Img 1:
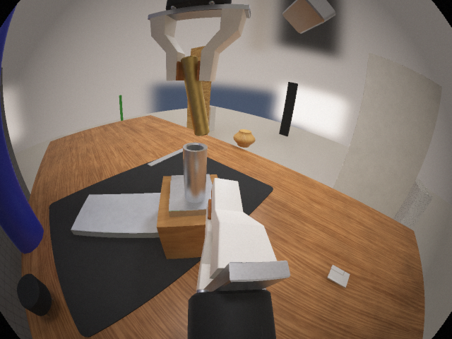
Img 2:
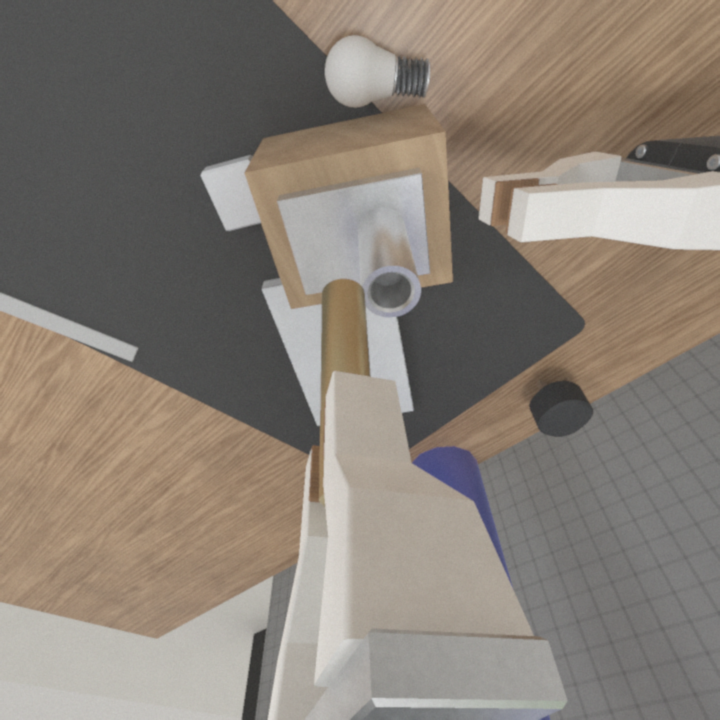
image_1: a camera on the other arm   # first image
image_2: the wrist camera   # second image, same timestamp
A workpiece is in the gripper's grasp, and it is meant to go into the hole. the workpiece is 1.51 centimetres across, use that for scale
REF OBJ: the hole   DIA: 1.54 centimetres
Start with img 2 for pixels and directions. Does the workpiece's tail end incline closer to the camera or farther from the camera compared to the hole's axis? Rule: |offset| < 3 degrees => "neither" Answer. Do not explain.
farther
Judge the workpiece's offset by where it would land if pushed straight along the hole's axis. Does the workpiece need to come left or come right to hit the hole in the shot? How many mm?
Right, 17 mm
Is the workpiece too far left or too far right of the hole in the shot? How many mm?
Left, 17 mm
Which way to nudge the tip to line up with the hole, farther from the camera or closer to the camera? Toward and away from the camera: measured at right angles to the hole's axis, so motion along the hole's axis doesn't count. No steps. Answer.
farther
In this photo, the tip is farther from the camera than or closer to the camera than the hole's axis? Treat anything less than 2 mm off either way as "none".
closer
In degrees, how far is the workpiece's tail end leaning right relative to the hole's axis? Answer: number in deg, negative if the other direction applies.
0
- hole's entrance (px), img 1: (195,146)
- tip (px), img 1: (202,133)
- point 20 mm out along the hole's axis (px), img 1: (195,125)
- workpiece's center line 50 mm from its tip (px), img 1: (193,82)
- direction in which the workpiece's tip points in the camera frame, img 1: [0.13, 0.85, 0.51]
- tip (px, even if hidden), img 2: (343,292)
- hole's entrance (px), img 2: (391,292)
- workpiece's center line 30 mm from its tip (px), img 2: (345,360)
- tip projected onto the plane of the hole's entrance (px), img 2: (343,282)
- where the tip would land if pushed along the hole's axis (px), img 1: (202,140)
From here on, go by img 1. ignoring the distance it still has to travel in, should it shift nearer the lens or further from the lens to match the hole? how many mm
nearer the lens, 17 mm
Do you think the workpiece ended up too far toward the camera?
No
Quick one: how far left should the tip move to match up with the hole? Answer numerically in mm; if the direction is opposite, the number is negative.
6
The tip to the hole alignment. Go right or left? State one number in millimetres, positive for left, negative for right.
6
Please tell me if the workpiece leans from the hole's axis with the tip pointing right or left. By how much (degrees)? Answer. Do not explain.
right, 13 degrees
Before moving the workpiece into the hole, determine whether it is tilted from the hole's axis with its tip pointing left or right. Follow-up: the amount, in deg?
right, 13 degrees
